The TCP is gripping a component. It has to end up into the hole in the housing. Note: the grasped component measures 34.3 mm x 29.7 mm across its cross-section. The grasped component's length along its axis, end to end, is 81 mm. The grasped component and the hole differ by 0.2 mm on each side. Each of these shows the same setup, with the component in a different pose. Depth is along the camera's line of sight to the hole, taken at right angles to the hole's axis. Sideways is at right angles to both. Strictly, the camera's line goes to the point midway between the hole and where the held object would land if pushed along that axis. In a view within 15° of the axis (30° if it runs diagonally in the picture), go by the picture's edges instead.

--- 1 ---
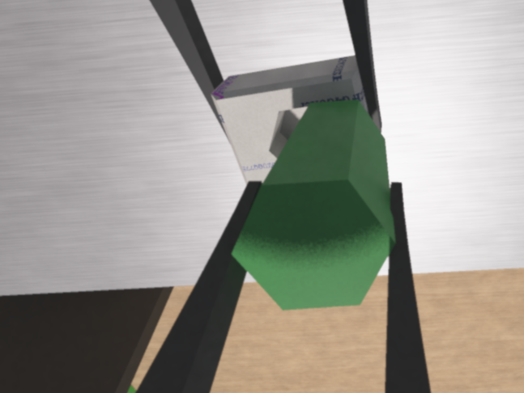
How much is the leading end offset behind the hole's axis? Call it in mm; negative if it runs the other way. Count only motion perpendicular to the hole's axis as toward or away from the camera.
-8
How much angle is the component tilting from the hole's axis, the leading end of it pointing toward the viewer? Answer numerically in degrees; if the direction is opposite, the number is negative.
-11
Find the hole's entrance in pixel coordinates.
(312, 144)
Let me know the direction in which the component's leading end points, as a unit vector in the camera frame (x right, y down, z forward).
[-0.03, -0.38, 0.92]
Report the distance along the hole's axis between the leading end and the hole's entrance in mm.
6 mm

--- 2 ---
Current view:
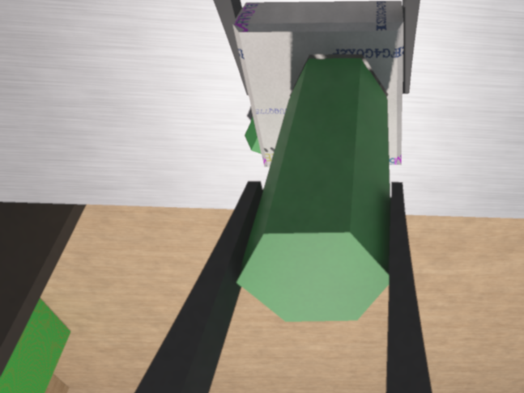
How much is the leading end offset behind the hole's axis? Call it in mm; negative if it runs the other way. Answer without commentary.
0
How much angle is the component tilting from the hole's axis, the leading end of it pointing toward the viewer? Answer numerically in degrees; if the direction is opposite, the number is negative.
0
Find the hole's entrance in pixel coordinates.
(339, 95)
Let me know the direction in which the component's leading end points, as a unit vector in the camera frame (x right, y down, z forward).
[-0.02, -0.65, 0.76]
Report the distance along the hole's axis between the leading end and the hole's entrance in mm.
3 mm
